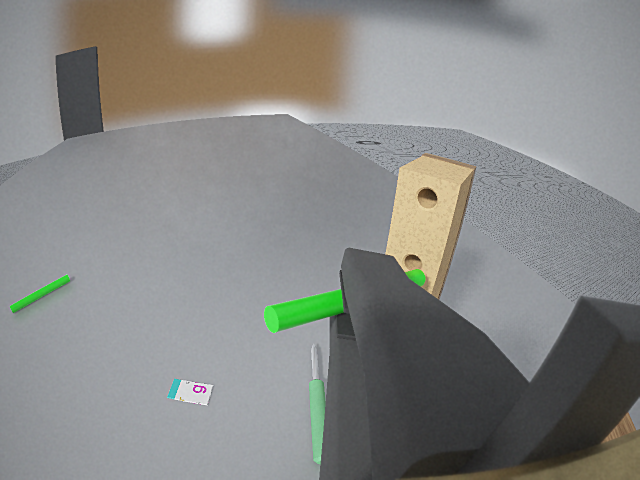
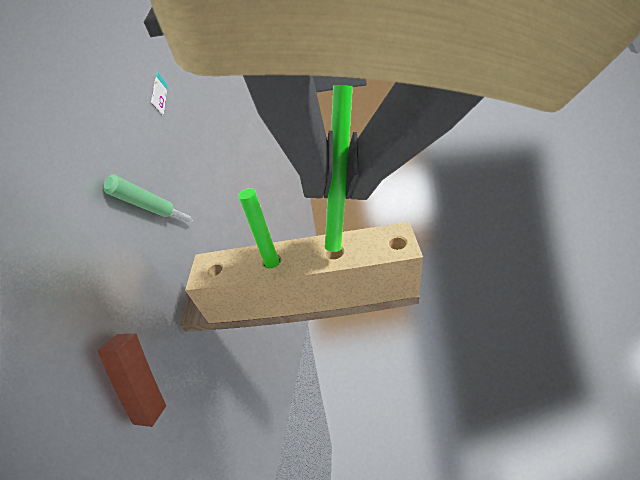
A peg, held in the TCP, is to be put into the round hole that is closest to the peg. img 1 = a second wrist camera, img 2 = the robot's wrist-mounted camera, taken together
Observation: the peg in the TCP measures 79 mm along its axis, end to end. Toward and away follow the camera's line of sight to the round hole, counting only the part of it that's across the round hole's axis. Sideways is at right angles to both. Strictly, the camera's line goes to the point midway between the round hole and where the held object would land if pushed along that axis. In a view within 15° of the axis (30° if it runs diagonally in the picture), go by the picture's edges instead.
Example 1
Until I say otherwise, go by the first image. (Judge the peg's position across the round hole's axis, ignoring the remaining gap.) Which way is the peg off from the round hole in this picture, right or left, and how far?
Right, 6.2 mm
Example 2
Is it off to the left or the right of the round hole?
right
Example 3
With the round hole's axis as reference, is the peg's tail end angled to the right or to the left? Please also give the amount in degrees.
Left, 20°
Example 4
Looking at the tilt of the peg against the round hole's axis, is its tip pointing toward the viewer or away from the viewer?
Away
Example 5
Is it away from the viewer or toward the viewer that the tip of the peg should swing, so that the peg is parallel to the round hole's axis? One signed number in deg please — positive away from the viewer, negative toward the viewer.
-6
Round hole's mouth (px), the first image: (412, 264)
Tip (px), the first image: (417, 277)
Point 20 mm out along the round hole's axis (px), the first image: (396, 283)
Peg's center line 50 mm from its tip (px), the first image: (340, 300)
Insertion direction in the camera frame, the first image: [0.58, -0.38, 0.72]
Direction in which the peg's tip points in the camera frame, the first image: [0.77, -0.08, 0.64]
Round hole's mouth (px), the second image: (334, 252)
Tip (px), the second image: (332, 247)
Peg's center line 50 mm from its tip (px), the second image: (339, 149)
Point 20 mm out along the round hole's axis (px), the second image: (329, 224)
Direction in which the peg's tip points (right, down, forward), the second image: [-0.04, 0.91, 0.42]
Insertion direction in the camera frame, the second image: [0.16, 0.72, 0.67]
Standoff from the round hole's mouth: 9.7 mm
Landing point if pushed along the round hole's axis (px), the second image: (335, 260)
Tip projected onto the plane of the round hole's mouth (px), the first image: (424, 268)
